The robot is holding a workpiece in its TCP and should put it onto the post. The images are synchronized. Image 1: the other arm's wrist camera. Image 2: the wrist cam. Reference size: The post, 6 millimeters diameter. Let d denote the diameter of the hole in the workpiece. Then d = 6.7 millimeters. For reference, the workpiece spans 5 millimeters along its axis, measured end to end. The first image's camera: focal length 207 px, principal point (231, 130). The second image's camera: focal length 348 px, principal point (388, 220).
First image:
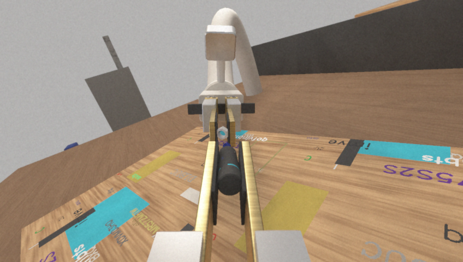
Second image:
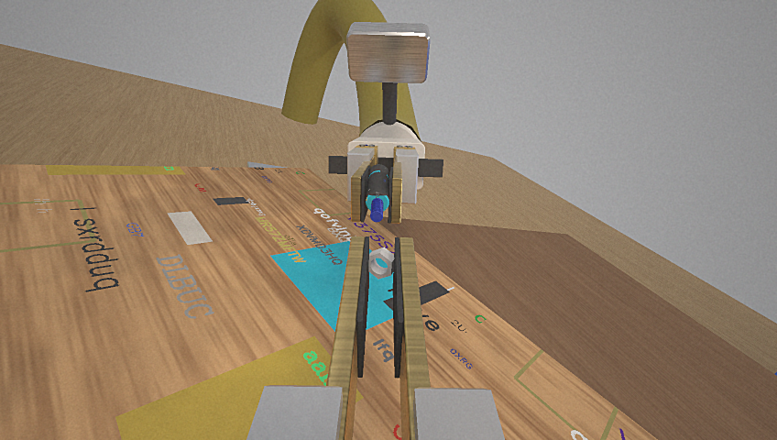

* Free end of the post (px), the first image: (226, 146)
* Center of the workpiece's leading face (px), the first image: (221, 134)
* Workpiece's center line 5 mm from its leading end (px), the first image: (223, 132)
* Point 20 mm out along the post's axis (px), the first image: (226, 137)
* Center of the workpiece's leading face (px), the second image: (383, 259)
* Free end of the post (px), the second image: (376, 216)
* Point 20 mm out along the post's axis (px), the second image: (375, 240)
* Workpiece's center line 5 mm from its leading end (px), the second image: (379, 266)
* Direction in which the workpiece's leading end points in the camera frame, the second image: [0.33, -0.36, 0.87]
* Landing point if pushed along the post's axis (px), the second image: (384, 218)
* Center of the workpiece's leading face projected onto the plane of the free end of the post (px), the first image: (221, 147)
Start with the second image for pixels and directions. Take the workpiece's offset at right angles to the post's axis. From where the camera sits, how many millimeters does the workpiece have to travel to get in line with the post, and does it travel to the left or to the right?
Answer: 3.6 mm, to the left
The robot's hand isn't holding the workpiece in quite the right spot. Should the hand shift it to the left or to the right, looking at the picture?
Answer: It should shift it to the left.
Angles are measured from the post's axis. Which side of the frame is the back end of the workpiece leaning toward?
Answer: Left
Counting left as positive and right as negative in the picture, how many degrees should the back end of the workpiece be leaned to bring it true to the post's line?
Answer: -20°
